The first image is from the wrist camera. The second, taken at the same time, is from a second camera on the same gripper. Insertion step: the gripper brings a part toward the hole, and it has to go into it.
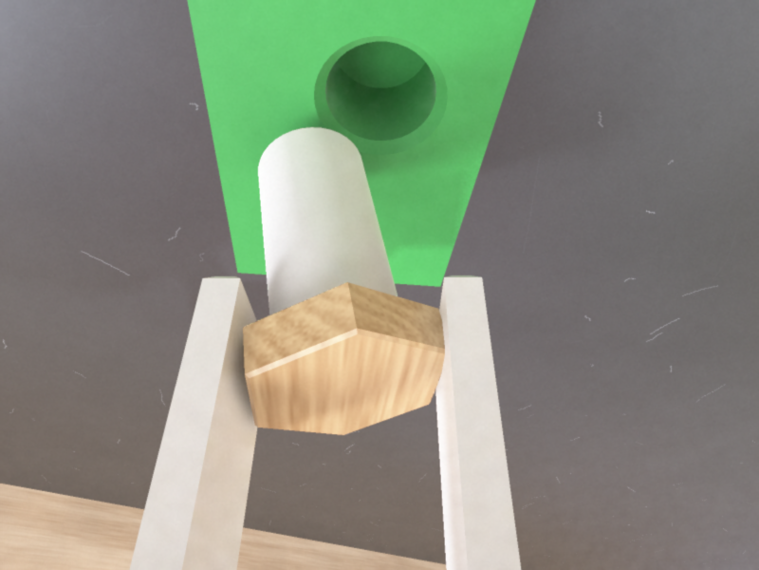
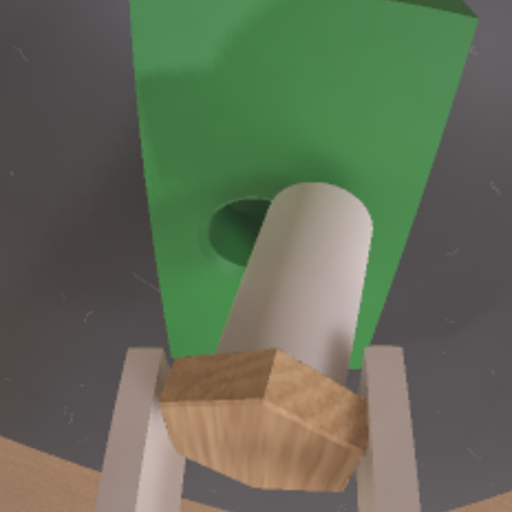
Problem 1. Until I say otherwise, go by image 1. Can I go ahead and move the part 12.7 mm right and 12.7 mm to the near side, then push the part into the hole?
No. Tilt the part's rear end 11.2 deg left, pivoting on its tip. Then make that move, and guide it straight in.
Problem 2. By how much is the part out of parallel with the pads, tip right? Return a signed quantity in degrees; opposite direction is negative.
-11.3
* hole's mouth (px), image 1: (380, 101)
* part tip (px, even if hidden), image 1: (310, 165)
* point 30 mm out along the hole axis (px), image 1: (379, 216)
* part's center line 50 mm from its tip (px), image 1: (348, 390)
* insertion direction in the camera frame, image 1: [0.01, -0.80, 0.59]
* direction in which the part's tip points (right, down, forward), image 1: [-0.19, -0.79, 0.59]
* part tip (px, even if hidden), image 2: (321, 217)
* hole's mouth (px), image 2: (254, 241)
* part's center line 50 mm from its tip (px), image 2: (258, 451)
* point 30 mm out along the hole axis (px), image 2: (245, 354)
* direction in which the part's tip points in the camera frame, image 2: [0.20, -0.81, 0.54]
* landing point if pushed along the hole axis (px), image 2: (320, 202)
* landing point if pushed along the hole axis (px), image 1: (312, 149)
